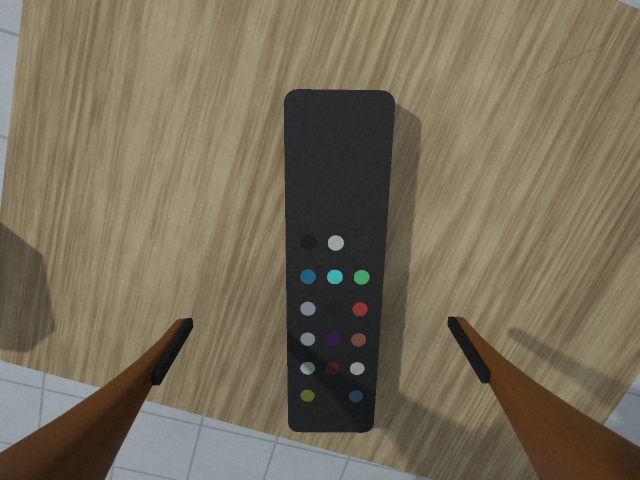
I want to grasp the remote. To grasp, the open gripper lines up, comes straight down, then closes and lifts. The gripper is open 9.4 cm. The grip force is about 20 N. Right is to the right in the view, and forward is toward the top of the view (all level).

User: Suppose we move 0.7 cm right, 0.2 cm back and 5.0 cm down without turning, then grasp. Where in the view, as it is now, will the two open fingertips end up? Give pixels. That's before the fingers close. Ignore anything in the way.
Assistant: (238, 275) and (430, 273)

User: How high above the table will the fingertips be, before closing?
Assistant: 0.2 cm

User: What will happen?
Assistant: It's held firmly, and lifts cleanly.

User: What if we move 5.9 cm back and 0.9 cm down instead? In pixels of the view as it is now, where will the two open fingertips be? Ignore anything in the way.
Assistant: (212, 431) and (427, 430)

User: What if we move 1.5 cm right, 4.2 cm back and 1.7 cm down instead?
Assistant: (246, 387) and (459, 385)

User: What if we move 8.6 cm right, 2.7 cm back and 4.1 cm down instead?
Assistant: (399, 328) and (592, 327)

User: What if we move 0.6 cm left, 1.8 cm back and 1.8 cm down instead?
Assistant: (196, 338) and (416, 336)

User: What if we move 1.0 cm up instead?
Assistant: (184, 337) and (456, 335)

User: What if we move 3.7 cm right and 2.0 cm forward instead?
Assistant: (292, 271) and (557, 269)

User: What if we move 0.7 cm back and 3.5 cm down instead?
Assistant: (217, 297) and (422, 296)

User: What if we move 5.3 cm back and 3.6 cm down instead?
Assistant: (225, 382) and (415, 380)
